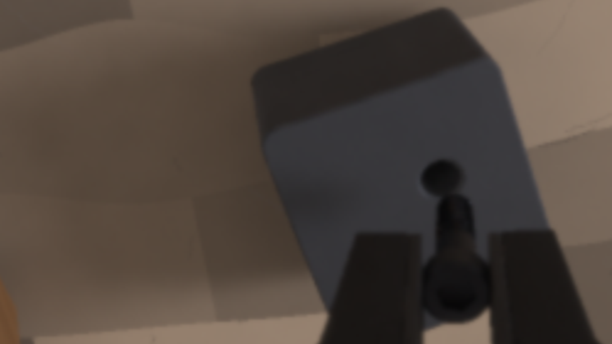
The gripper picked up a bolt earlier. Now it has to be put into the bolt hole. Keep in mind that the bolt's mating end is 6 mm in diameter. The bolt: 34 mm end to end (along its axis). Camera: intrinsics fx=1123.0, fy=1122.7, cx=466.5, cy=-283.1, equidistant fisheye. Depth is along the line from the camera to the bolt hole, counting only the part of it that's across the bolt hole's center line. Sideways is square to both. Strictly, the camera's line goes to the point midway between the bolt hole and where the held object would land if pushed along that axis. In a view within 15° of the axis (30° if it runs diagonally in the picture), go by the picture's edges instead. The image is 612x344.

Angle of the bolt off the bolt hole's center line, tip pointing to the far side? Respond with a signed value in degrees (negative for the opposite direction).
11.7
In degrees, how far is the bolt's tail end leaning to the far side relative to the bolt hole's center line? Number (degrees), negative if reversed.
-11.7
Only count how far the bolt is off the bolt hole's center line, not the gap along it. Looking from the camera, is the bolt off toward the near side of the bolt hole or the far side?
Far side
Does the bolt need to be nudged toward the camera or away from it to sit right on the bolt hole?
Toward it
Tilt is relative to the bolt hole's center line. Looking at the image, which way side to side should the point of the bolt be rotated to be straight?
Left
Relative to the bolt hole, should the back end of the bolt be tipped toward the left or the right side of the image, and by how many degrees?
Toward the right side, 8.4 degrees
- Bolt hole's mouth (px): [441, 179]
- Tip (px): [454, 210]
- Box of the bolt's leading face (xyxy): [436, 193, 473, 226]
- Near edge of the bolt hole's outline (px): [432, 163]
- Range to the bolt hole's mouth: 18.9 cm
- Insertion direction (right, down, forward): [-0.23, -0.02, 0.97]
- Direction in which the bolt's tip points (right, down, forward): [-0.02, 0.10, 0.99]
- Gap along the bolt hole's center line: 9.7 mm
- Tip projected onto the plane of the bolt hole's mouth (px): [441, 185]
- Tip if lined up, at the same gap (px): [454, 204]
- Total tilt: 14.4°
